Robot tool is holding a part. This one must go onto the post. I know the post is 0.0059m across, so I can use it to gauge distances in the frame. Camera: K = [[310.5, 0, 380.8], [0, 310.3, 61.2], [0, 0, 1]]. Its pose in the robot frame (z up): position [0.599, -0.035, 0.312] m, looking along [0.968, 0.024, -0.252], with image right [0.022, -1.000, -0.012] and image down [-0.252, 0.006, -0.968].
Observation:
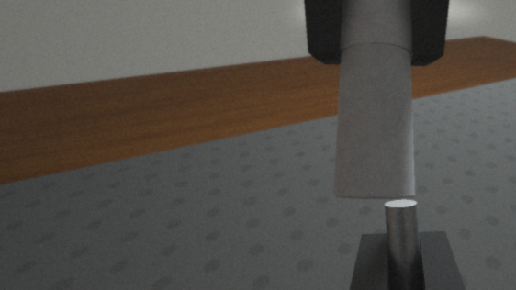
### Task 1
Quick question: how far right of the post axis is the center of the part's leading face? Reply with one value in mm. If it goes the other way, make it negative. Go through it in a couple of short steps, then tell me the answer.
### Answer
Leading end at (374,196), post at (400,203)
Gap along the axis ≈ 2.9 mm
Pushed straight on, it lands at (375,215)
Its miss has a component of 26.1 px left
Scale that way ≈ 5.73 px/mm
Offset = 26.1 / 5.73 = 4.6 mm
Final answer: -4.6
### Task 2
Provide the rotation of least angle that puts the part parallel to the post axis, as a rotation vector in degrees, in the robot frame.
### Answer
[-3, -8, 2]
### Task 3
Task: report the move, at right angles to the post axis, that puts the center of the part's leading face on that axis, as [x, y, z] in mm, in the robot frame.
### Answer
[6.4, -4.4, -2.9]
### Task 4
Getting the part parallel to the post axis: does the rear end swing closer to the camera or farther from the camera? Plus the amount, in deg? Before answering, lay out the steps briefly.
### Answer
Leading end at (374,196)
30 mm back along its center line: (376,32)
If it were straight, that would be at (365,24)
The difference has a component of 7.0 px farther from the camera
At about 1.64 px/mm, that's 7.0 / 1.64 = 4.3 mm
Its rear end leans asin(4.3 / 30) = 8° that way, so its leading end points closer to the camera
Final answer: Closer, 8°
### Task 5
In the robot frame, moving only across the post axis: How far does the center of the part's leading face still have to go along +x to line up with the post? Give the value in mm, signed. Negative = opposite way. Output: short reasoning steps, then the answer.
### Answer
Move right ≈ 4.6 mm, along [0.04, -1.00, 0.05]
Move farther from the camera ≈ 6.9 mm, along [0.89, 0.02, -0.45]
x: 4.6 × 0.04 + 6.9 × 0.89 = 6.3 mm
Final answer: 6.3
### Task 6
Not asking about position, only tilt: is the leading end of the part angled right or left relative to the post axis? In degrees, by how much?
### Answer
Left, 4°
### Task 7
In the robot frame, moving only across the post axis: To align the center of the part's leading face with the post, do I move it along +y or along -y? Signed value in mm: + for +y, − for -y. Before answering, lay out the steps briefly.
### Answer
Move right ≈ 4.6 mm, along [0.04, -1.00, 0.05]
Move farther from the camera ≈ 6.9 mm, along [0.89, 0.02, -0.45]
y: 4.6 × -1.0 + 6.9 × 0.02 = -4.5 mm
Final answer: -4.5
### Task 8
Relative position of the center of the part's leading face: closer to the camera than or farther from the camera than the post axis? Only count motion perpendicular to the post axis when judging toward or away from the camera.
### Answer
Closer
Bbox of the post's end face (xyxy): [384, 199, 416, 207]
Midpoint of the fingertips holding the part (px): (375,63)
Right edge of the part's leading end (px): (414,196)
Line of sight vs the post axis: 77°
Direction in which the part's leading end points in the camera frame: [-0.01, 0.94, -0.35]
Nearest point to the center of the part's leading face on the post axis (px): (399,186)
